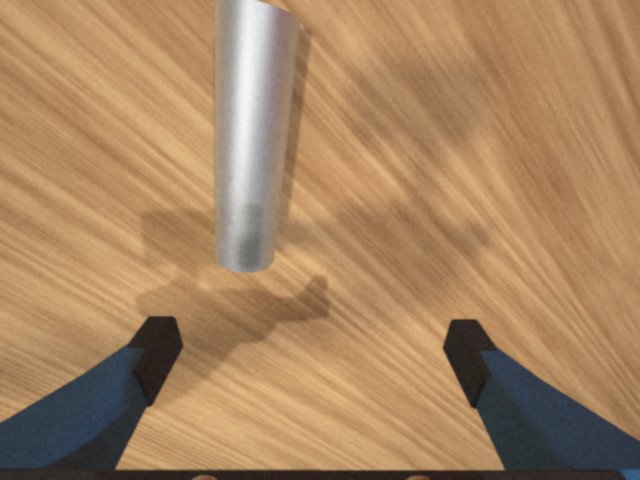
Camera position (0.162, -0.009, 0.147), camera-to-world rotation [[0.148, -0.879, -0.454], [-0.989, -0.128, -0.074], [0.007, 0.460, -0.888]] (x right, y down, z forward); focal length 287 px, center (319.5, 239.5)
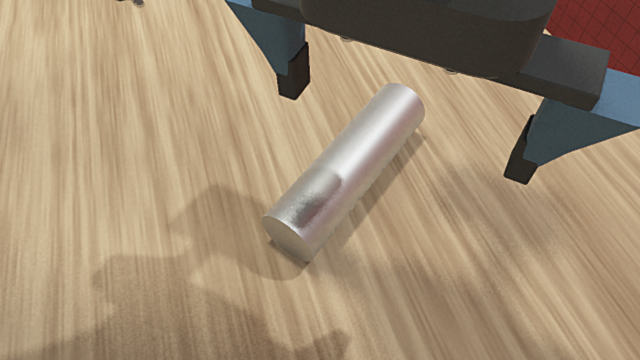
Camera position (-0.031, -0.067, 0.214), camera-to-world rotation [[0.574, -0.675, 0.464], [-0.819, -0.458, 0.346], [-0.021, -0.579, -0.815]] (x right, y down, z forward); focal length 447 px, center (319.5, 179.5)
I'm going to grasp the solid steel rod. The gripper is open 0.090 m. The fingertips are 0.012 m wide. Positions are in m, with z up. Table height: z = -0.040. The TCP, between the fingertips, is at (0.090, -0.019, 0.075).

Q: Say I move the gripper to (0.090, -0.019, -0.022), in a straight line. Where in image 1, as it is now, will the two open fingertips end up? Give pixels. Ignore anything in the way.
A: (245, 218) and (385, 220)

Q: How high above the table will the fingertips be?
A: 0.018 m

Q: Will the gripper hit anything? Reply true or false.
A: true

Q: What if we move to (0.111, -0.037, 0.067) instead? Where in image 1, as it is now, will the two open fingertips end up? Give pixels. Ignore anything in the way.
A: (242, 271) and (509, 274)

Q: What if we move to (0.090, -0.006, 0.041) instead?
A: (184, 271) and (388, 273)

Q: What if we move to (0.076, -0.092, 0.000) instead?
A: (357, 269) and (503, 271)

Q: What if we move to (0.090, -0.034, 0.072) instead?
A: (229, 329) and (483, 331)

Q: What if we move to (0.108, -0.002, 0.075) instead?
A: (121, 281) and (416, 285)

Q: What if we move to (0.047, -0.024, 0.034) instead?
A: (229, 334) and (397, 335)

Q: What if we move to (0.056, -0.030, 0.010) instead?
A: (250, 293) and (401, 294)

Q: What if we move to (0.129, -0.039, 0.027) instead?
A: (269, 185) and (477, 188)
